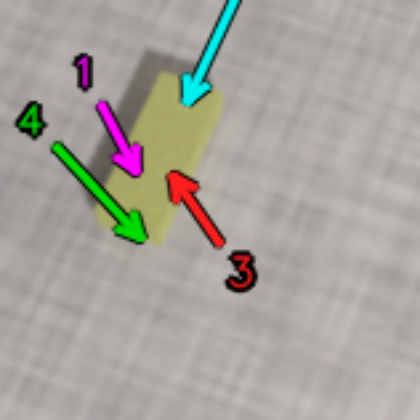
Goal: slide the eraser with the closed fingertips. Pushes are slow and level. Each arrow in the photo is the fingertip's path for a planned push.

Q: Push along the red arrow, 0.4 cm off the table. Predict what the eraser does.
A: It slides, and turns clockwise by about 10° (seen from above).
